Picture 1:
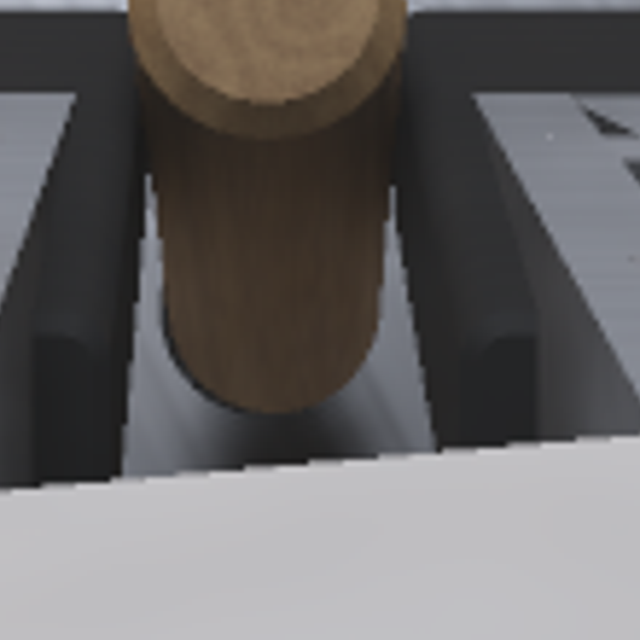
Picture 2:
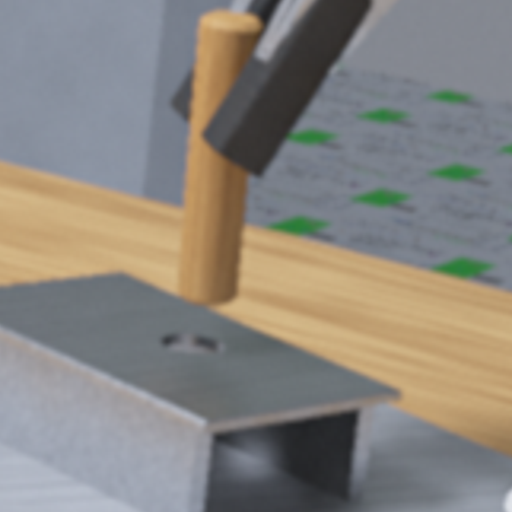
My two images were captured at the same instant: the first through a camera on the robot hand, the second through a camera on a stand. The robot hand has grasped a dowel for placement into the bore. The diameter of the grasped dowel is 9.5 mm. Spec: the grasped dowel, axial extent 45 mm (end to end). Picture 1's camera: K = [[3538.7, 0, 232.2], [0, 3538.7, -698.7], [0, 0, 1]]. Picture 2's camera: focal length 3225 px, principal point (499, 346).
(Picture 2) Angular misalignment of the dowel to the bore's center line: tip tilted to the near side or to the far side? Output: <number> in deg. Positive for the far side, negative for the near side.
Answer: 1
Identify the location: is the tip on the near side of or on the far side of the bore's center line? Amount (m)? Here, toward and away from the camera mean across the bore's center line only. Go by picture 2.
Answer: Far side, 0.001 m
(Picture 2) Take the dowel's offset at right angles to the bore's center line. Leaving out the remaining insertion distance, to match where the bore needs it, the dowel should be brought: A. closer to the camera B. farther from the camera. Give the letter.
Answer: A
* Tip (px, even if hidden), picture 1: (274, 309)
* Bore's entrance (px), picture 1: (265, 307)
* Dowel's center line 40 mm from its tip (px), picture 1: (268, 34)
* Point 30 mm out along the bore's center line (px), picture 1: (271, 149)
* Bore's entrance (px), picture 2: (192, 343)
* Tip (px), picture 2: (206, 299)
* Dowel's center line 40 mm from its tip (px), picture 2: (229, 47)
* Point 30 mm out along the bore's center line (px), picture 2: (214, 156)
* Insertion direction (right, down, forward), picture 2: [-0.14, 0.95, 0.27]
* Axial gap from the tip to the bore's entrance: 0.007 m
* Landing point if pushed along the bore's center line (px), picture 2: (201, 343)
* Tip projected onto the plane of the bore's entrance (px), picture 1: (272, 341)
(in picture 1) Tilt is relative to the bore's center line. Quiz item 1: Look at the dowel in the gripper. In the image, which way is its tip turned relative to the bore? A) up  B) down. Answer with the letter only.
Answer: B
